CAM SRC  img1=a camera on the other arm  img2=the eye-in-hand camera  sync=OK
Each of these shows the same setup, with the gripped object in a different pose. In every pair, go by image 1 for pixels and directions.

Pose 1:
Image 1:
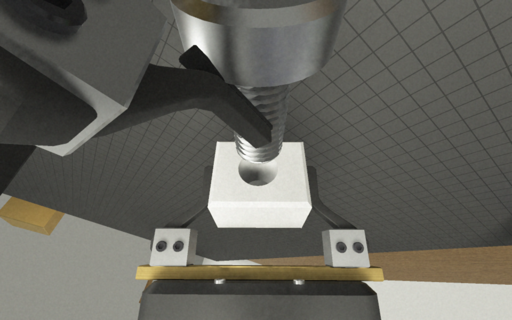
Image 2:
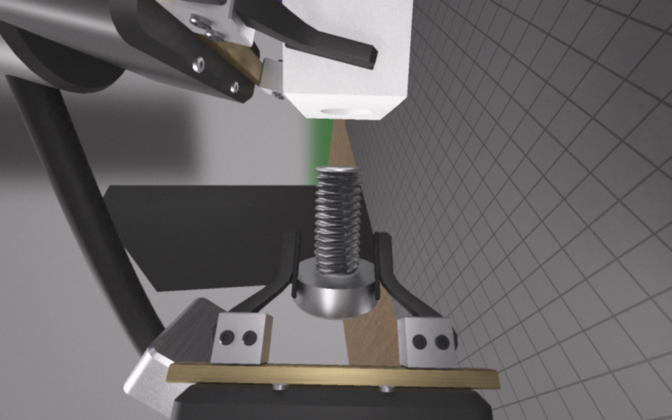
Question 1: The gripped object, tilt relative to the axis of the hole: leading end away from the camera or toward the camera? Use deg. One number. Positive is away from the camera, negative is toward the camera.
0

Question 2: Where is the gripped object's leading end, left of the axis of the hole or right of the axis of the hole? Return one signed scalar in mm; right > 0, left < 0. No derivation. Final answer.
0.5

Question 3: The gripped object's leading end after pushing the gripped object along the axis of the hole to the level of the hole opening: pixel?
(259, 171)

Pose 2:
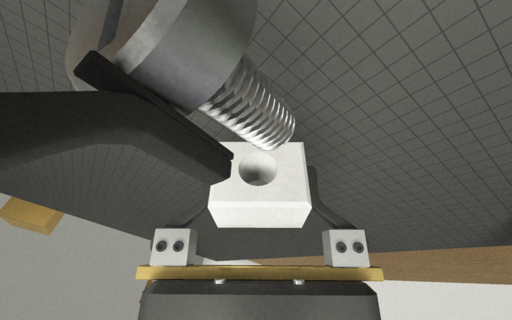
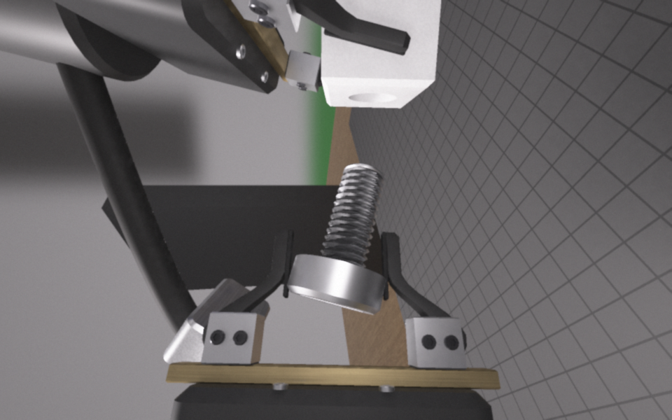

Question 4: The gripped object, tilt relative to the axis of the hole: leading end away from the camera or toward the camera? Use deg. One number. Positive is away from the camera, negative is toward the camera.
16

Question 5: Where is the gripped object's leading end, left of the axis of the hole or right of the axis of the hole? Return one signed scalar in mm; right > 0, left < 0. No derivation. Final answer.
5.9

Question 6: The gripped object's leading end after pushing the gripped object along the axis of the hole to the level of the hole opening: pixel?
(269, 170)
